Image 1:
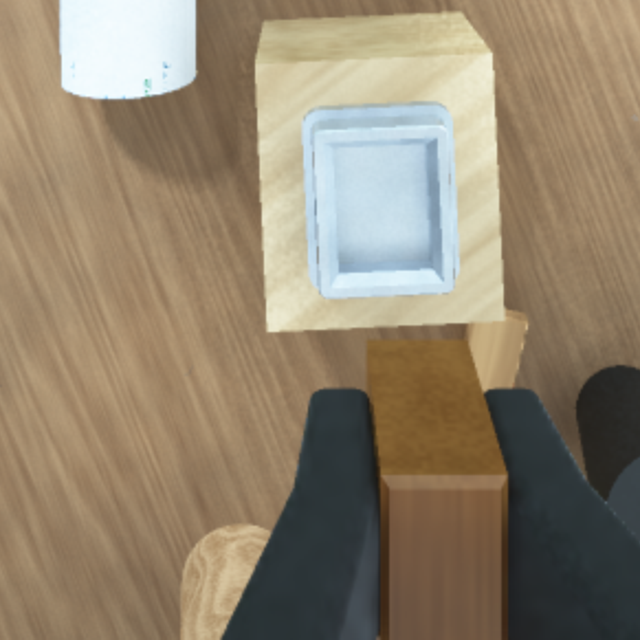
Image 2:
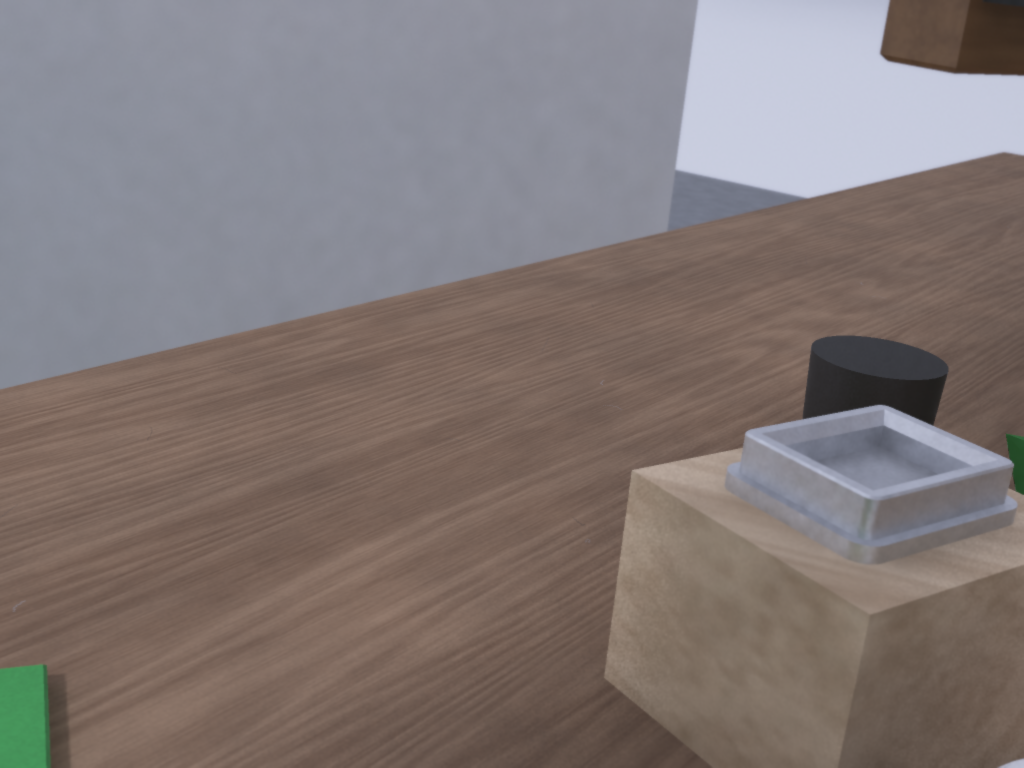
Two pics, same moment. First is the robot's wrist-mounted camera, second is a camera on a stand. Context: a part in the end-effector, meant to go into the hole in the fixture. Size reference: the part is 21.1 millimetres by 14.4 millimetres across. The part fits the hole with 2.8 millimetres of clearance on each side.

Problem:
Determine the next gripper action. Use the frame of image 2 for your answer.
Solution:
Twist the part 3 degrees counterclockwise, as seen from its back end. Then push it straight in.
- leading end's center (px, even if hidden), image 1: (416, 409)
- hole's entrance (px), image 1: (383, 212)
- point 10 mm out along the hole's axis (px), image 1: (387, 235)
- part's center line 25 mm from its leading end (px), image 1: (441, 550)
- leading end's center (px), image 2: (964, 68)
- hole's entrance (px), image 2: (879, 446)
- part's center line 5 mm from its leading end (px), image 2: (971, 34)
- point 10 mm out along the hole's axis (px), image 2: (890, 389)
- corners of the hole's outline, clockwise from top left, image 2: (778, 436), (885, 414), (980, 457), (871, 483)
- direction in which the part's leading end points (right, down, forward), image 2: [-0.09, 0.94, 0.34]
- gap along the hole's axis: 0.061 m
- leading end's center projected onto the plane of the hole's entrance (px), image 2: (886, 446)
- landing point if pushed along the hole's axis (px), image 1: (381, 218)
